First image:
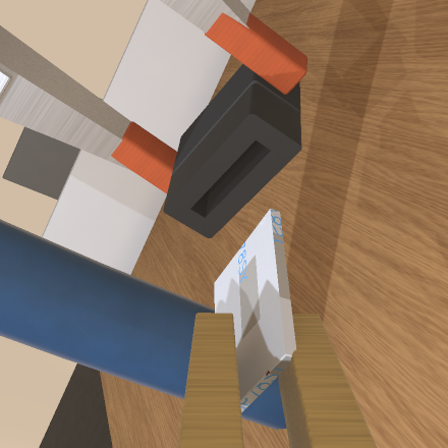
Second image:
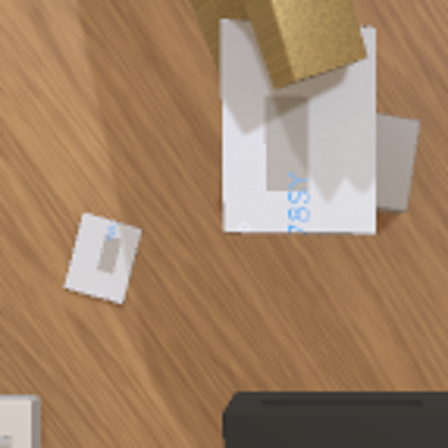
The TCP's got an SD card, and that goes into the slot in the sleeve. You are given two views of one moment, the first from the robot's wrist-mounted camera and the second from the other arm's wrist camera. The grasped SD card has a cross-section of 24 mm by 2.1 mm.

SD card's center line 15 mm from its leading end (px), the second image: [299, 137]
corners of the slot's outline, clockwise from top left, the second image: [262, 399], [420, 399], [422, 406], [258, 406]
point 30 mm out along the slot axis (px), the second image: [340, 216]
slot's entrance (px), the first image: [229, 180]
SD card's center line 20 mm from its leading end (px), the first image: [250, 332]
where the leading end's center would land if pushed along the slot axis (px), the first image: [251, 168]
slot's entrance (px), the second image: [341, 402]
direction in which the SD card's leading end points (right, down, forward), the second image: [0.00, 1.00, 0.09]
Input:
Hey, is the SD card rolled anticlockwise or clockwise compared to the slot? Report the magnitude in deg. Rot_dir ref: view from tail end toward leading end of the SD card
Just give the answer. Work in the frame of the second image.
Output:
9° anticlockwise
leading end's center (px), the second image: [300, 233]
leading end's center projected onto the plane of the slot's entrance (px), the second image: [302, 399]
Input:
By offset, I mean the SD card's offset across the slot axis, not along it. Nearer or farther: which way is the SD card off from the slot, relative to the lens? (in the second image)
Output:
Farther
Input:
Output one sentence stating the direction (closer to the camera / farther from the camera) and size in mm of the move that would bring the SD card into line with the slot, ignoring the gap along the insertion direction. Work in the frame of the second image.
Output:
Move it 2 mm closer to the camera.
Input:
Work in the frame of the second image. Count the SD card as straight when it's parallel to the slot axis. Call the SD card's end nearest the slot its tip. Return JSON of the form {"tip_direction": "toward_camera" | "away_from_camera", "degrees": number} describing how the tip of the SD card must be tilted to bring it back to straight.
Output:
{"tip_direction": "away_from_camera", "degrees": 7}
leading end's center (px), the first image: [245, 248]
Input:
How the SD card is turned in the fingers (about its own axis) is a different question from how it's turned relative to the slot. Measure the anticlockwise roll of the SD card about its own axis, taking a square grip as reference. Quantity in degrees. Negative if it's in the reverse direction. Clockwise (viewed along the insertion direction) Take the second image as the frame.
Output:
-25
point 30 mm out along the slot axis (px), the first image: [217, 271]
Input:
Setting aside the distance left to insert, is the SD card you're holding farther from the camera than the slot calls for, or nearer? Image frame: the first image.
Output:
Nearer
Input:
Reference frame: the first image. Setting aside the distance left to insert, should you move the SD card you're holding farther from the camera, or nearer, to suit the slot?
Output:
Farther
